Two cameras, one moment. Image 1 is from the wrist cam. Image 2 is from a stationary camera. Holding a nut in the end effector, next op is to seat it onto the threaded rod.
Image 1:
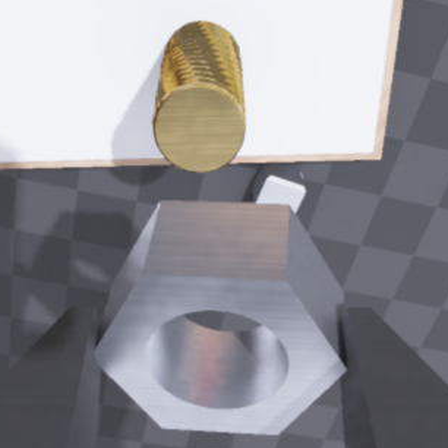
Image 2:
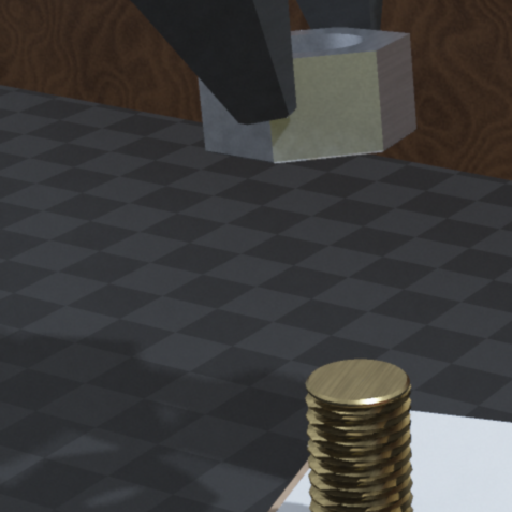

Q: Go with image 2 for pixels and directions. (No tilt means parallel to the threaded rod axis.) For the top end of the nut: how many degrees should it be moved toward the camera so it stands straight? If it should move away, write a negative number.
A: +7°
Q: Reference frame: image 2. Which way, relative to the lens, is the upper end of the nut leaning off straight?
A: Away from the lens
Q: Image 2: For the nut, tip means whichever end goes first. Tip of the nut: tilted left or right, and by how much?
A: Right by 3°
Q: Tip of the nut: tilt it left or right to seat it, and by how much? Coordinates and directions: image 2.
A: Left by 3°
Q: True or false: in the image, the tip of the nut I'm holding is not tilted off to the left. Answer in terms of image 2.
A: True
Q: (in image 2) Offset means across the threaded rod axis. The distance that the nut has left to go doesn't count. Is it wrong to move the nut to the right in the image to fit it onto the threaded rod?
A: No
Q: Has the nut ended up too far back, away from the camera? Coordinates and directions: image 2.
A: No
